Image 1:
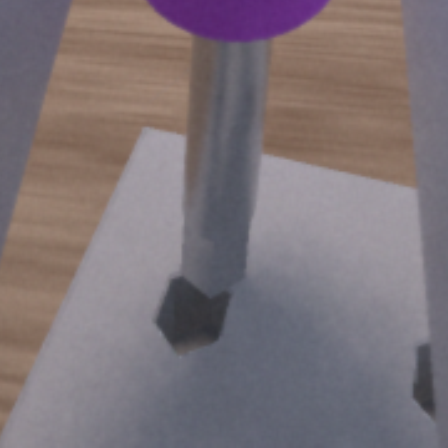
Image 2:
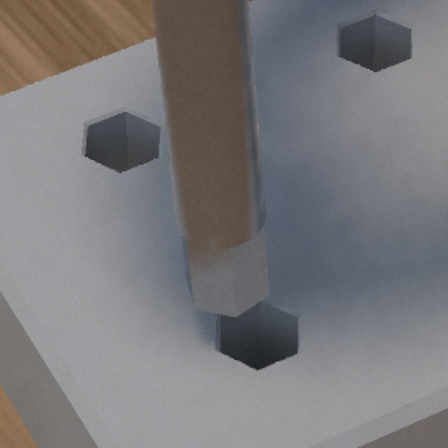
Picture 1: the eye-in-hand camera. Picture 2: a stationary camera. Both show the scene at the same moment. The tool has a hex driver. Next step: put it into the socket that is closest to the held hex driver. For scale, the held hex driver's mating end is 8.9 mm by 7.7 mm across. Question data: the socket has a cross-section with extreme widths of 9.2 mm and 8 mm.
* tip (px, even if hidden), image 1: [214, 257]
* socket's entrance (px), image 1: [193, 307]
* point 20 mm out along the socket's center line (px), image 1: [182, 184]
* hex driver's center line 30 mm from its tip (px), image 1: [230, 69]
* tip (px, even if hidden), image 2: [228, 291]
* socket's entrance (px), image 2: [258, 332]
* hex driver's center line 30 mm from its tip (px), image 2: [205, 59]
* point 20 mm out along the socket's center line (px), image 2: [258, 199]
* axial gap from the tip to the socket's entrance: 5.5 mm
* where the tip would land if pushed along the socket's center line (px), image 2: [228, 326]
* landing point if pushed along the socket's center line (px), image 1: [217, 289]
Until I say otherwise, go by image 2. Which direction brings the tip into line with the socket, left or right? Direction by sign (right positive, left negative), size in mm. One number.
3.1
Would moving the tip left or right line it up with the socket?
right
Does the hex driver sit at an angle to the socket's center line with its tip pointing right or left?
right
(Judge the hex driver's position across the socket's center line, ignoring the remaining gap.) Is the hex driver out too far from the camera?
Yes
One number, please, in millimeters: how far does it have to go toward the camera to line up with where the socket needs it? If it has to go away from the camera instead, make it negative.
+0.9 mm
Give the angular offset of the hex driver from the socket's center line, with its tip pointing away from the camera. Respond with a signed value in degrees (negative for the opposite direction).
-6
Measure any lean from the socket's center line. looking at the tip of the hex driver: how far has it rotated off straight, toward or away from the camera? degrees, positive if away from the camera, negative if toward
-6°
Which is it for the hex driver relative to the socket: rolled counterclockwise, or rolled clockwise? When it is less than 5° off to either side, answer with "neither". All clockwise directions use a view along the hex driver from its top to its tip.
counterclockwise
